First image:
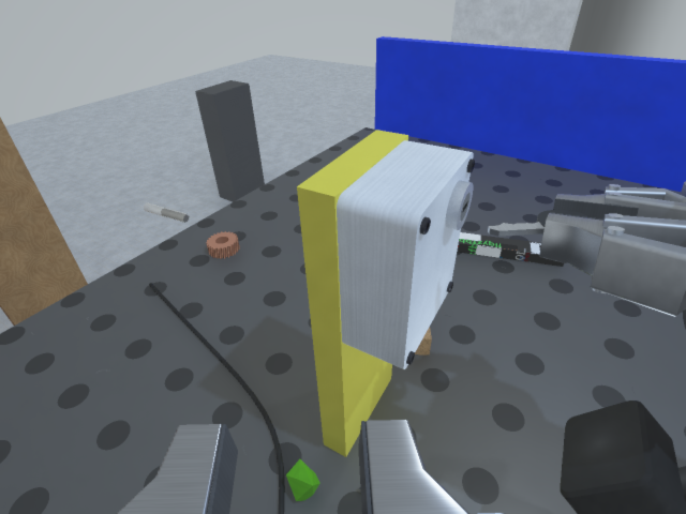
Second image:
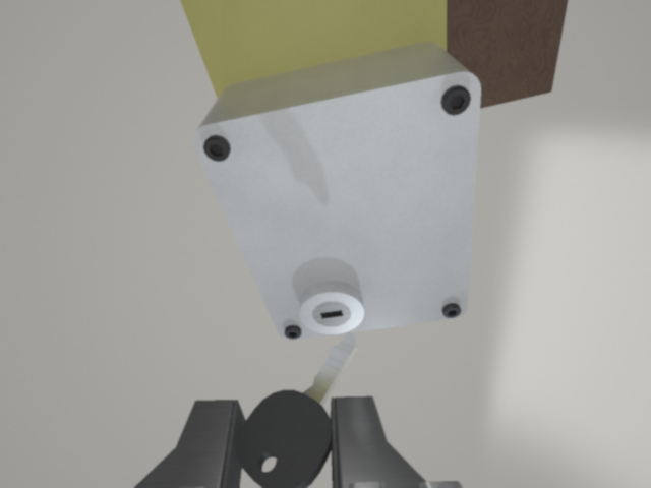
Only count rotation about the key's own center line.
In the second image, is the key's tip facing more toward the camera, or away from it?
Away
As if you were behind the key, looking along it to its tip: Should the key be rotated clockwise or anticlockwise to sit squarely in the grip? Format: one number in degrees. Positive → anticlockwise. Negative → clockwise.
-11
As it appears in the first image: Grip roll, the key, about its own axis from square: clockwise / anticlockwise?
Clockwise
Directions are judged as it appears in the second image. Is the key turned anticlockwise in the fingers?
Yes
